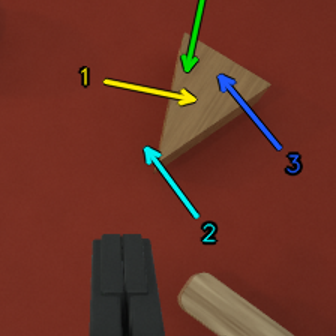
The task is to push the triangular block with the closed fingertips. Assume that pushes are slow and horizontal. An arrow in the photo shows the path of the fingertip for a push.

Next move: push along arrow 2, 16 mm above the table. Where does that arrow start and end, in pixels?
From (196, 216) to (146, 149)

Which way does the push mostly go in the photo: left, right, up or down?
up

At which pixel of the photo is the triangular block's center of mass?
(200, 101)

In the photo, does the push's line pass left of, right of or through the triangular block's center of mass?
Left of it

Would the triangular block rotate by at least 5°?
Yes
